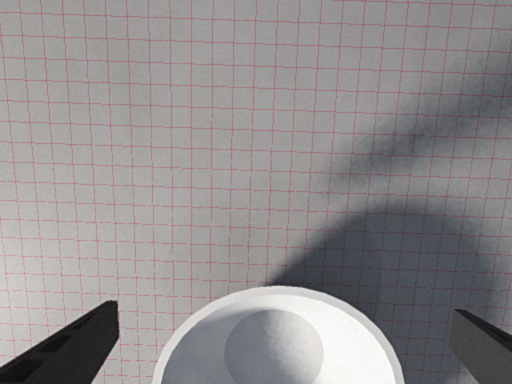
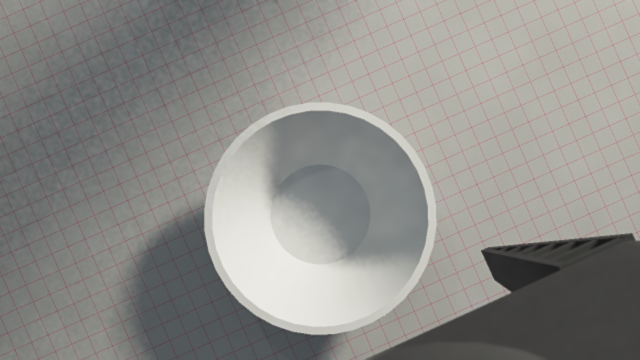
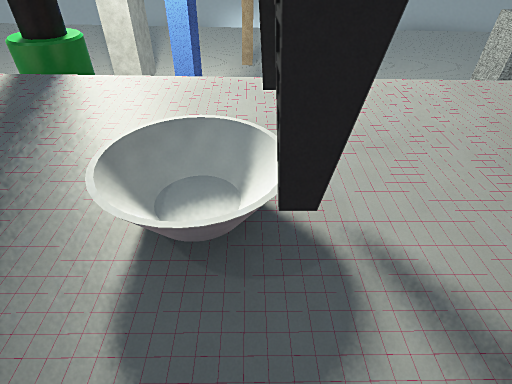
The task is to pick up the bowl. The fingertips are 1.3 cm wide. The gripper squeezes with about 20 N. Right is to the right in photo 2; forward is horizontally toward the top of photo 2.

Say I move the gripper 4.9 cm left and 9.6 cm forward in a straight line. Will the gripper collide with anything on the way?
No.
